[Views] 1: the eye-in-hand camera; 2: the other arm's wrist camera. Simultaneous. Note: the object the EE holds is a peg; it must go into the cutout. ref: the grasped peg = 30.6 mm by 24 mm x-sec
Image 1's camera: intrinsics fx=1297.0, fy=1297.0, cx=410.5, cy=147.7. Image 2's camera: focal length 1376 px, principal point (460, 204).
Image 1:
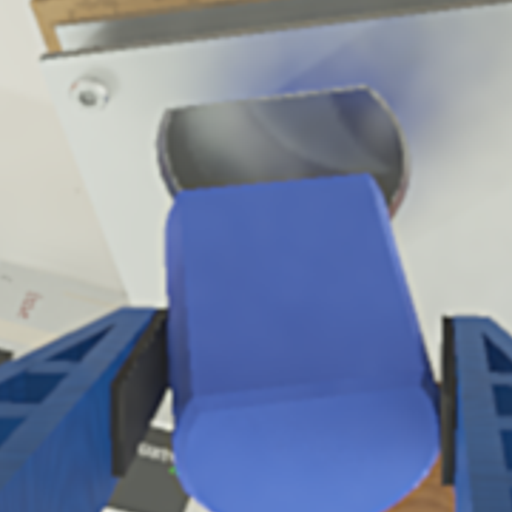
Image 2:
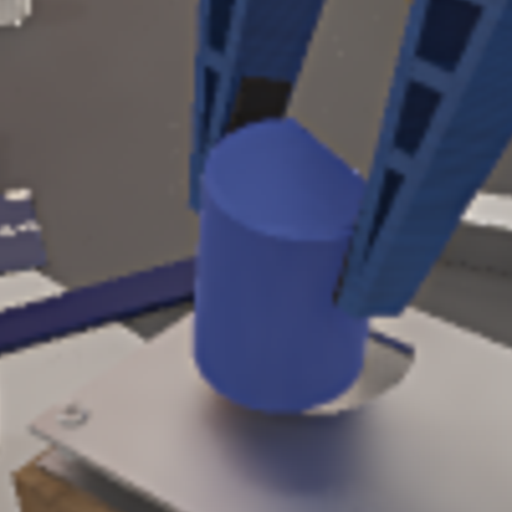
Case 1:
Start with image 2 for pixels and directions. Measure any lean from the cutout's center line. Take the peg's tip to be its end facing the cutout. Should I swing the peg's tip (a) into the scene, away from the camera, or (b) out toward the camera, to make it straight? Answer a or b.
b

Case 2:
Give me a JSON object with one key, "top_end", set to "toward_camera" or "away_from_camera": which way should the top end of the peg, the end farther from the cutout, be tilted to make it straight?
{"top_end": "away_from_camera"}

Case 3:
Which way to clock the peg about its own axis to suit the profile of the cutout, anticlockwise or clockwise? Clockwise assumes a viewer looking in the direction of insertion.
anticlockwise

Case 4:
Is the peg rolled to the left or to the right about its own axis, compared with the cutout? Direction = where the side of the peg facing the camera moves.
left

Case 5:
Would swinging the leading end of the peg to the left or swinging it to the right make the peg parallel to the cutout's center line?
right

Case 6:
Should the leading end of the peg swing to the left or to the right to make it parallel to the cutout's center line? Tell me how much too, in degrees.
right, 10°

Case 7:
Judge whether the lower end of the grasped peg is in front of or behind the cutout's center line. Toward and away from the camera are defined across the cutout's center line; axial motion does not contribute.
in front
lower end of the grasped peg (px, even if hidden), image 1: (276, 230)
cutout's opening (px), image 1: (283, 163)
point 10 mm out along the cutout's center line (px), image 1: (273, 208)
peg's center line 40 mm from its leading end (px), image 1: (312, 442)
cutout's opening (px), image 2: (320, 351)
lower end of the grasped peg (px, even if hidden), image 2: (278, 352)
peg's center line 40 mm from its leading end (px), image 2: (301, 176)
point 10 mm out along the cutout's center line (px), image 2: (316, 306)
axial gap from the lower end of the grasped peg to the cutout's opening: 4.0 mm
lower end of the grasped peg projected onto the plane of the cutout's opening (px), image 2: (280, 370)
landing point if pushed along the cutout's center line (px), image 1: (280, 211)

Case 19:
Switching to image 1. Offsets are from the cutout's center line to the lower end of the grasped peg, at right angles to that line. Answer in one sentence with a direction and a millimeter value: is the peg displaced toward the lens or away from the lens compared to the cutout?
It is displaced 8.4 mm away from the lens.
